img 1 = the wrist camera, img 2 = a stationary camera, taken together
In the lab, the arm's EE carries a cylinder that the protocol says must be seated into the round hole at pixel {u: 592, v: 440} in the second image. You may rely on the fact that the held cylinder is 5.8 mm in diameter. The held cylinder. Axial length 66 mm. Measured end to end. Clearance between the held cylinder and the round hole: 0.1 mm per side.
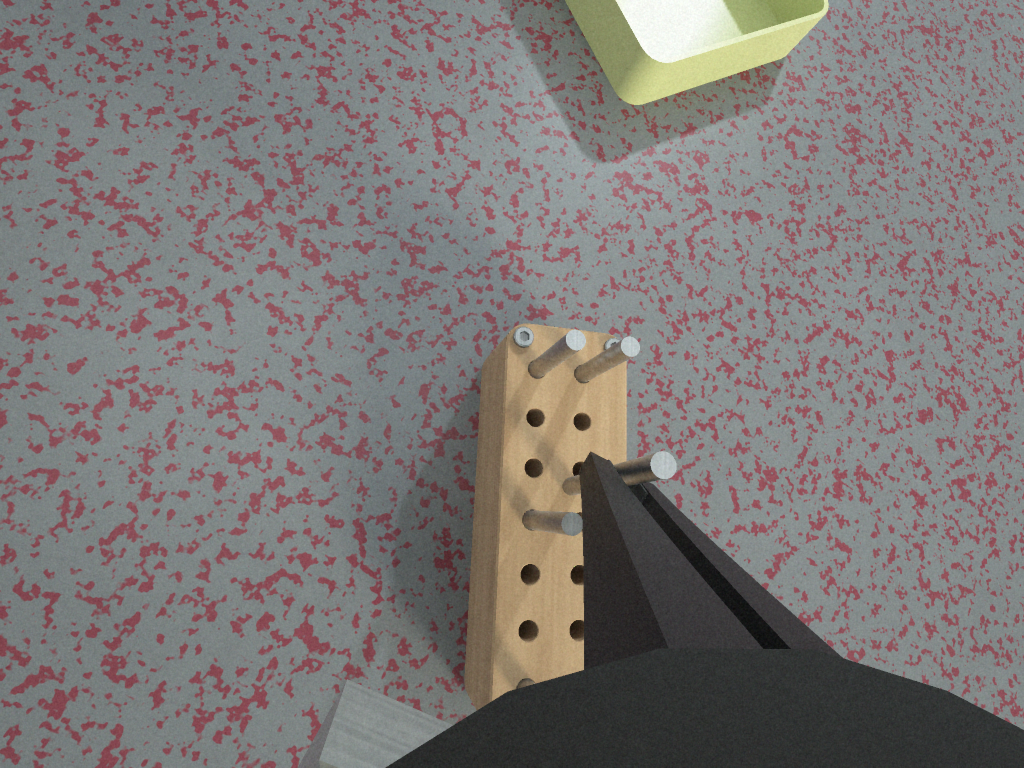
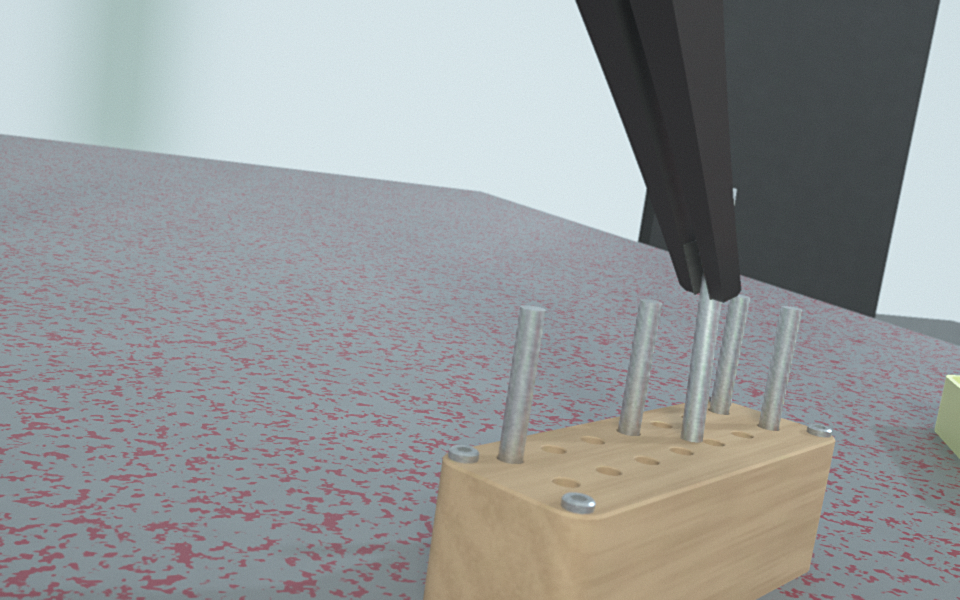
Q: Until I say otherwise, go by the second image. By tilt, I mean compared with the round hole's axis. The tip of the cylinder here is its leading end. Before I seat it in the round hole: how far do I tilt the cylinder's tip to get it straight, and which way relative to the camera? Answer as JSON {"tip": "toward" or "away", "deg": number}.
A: {"tip": "away", "deg": 4}

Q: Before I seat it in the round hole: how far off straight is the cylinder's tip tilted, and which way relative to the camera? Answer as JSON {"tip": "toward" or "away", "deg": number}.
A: {"tip": "toward", "deg": 4}

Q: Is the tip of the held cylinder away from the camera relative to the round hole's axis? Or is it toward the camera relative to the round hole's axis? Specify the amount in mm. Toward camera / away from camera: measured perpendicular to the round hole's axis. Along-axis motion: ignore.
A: away, 17.0 mm

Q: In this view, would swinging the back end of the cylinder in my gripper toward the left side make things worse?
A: Yes
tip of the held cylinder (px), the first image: (571, 486)
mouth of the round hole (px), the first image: (530, 574)
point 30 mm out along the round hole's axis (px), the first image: (563, 588)
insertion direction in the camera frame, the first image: [-0.25, 0.20, 0.95]
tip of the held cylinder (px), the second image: (691, 439)
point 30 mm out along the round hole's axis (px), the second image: (611, 324)
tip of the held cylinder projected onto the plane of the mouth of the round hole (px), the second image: (691, 440)
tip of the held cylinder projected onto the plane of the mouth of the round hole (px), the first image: (570, 486)

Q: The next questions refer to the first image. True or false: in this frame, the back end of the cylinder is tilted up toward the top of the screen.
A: True

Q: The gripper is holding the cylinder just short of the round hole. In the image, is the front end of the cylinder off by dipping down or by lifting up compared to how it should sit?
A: down
